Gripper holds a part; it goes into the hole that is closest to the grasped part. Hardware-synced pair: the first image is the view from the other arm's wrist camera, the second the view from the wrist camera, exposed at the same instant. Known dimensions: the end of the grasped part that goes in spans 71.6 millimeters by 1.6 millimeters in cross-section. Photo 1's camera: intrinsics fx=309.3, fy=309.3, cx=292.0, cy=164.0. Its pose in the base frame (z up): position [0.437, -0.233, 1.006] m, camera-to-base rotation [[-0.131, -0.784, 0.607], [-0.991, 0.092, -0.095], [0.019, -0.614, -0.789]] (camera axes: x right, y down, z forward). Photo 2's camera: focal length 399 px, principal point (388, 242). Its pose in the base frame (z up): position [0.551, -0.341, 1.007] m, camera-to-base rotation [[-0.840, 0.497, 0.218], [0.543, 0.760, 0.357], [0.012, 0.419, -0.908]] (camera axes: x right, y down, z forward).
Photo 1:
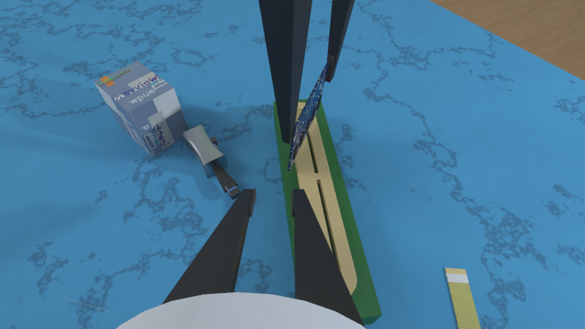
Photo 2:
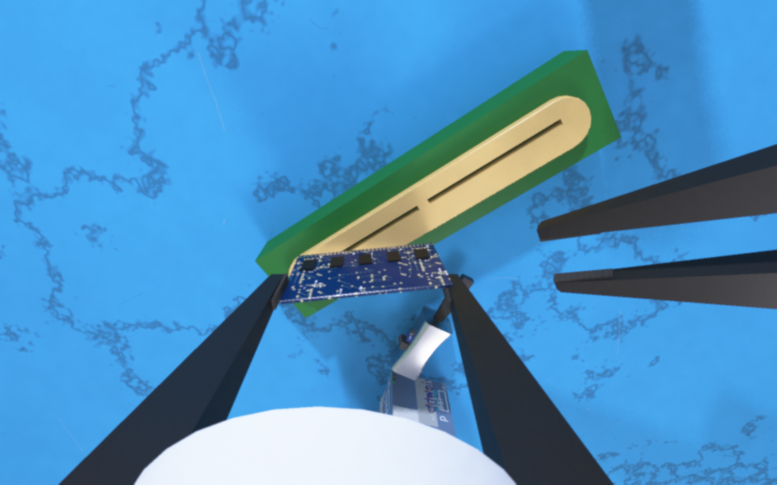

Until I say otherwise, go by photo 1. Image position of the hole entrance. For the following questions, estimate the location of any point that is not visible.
(309, 138)

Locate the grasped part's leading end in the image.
(304, 137)

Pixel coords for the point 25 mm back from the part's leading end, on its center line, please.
(307, 117)

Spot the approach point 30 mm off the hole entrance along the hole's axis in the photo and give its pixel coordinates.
(311, 111)

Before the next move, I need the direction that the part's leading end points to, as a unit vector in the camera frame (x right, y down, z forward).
[-0.08, 0.54, 0.84]

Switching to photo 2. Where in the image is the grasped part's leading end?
(365, 250)

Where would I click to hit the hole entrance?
(360, 243)

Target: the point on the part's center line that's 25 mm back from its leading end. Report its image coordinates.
(366, 268)

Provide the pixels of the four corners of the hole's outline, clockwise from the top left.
(304, 273), (416, 205), (419, 210), (307, 277)

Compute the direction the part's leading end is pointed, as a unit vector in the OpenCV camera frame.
[-0.06, -0.33, 0.94]

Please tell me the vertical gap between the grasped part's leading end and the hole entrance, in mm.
2

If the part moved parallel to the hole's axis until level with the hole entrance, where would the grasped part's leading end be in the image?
(365, 248)

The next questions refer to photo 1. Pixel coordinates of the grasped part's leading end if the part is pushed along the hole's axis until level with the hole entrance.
(304, 139)

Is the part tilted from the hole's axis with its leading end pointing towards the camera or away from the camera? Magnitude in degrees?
5° away

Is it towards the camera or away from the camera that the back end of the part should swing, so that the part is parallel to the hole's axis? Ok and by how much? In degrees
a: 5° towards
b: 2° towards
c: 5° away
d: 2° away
c

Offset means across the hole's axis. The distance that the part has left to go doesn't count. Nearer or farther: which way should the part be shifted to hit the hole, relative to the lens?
Farther

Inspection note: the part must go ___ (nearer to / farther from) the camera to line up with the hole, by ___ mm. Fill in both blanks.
Farther from, 2 mm

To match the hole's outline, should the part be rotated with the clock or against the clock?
against

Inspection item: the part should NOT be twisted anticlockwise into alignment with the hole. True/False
False

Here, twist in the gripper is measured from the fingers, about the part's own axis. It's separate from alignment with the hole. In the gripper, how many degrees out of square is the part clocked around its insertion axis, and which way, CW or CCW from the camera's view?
5° CCW

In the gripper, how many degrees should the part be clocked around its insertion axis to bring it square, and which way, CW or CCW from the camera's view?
5° CW

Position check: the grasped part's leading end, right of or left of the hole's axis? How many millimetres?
4 mm left

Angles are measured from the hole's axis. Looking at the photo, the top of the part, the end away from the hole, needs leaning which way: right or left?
left
